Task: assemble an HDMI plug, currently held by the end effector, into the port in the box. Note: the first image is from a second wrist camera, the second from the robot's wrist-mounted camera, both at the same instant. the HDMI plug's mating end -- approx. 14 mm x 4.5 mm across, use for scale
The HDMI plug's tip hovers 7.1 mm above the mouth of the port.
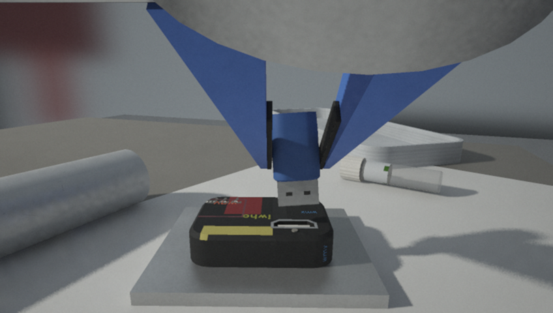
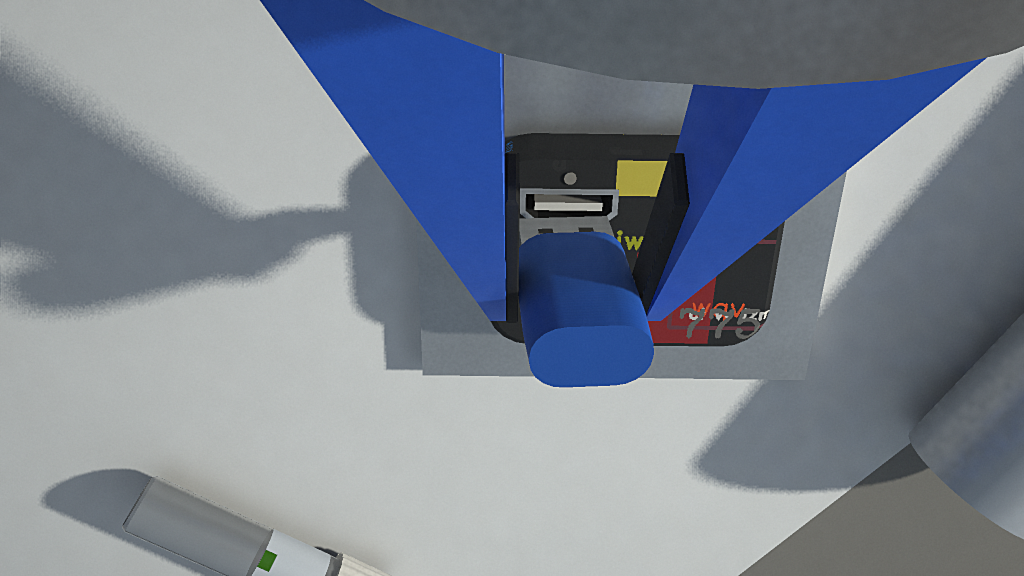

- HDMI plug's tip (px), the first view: (298, 204)
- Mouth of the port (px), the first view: (293, 223)
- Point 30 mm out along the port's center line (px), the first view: (295, 140)
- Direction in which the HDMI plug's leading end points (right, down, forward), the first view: [0.06, 0.99, 0.09]
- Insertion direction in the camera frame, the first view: [0.00, 0.97, 0.25]
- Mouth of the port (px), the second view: (568, 208)
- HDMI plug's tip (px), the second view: (562, 229)
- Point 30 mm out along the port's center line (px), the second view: (582, 286)
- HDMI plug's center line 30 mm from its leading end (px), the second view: (589, 348)
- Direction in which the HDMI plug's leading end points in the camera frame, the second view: [-0.06, -0.56, 0.82]
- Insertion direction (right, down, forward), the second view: [0.00, -0.43, 0.90]
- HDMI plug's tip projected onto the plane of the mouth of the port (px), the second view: (559, 213)
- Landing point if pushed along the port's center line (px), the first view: (297, 222)

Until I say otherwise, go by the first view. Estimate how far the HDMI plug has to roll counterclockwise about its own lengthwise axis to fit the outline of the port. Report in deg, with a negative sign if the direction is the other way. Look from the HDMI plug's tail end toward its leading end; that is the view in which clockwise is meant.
-1

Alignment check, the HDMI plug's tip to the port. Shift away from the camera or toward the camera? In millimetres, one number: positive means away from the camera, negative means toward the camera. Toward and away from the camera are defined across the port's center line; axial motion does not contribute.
-1

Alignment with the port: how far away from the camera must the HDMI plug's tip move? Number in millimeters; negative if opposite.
-1

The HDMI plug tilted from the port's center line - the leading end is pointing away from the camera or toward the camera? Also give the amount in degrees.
Toward, 9 deg

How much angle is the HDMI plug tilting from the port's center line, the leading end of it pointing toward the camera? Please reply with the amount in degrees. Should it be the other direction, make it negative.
9

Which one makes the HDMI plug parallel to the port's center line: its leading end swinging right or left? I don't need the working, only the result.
Left

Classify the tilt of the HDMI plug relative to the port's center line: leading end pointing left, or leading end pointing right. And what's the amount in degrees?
Right, 5 deg
